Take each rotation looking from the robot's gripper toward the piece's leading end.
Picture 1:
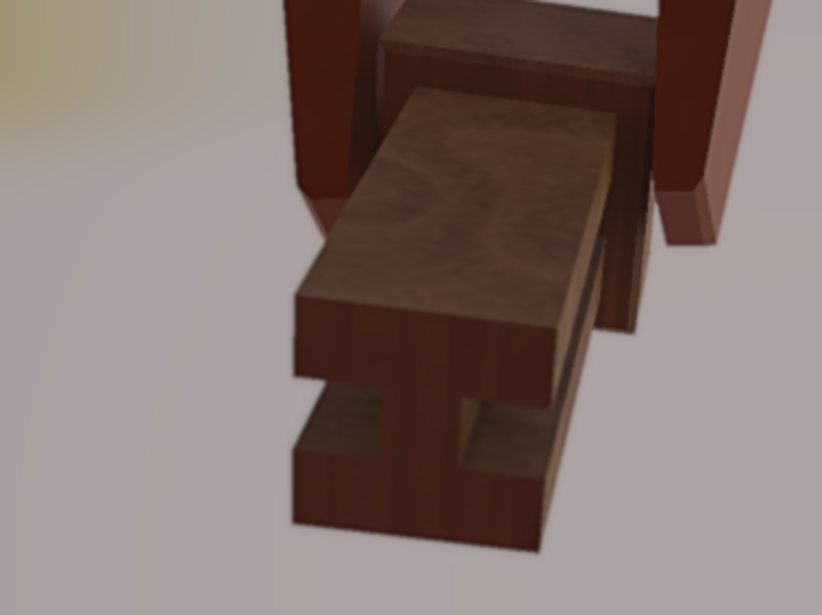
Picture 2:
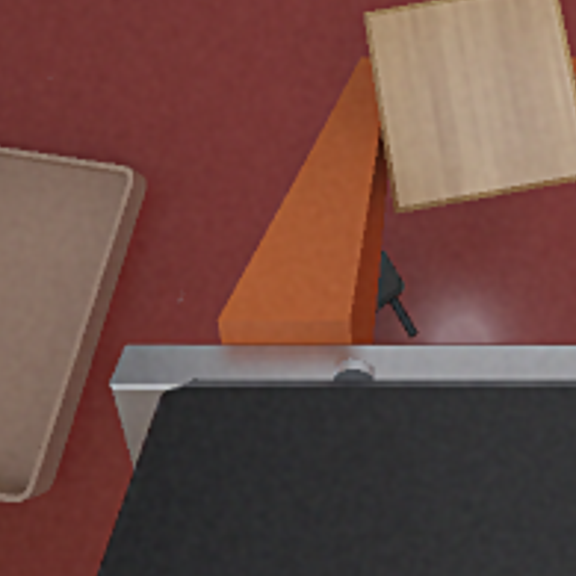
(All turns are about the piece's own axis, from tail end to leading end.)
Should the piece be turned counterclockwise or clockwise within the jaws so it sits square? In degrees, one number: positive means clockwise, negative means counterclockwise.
10
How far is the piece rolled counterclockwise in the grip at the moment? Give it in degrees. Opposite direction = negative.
10
